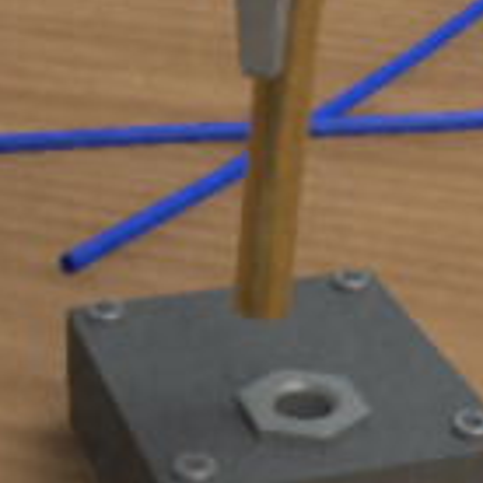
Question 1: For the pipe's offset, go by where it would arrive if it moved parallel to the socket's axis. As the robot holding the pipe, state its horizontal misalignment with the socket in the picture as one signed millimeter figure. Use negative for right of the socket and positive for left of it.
+7.1 mm

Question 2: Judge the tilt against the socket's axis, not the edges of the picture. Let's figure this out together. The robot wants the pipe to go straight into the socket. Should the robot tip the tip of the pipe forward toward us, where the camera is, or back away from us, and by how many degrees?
Back away from us, 4 degrees.

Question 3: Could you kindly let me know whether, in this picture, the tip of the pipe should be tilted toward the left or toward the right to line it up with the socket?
The tip should be tilted toward the right.

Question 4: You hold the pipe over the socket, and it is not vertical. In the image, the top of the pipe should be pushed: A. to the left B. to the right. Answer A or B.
A

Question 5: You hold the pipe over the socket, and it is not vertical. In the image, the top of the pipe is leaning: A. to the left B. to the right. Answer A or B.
B

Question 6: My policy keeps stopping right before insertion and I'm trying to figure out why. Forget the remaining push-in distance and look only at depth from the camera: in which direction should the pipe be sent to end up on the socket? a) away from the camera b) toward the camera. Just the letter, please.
b

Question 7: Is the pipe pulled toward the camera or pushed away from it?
pushed

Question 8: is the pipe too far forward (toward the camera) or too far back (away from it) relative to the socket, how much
too far back, 2.4 mm
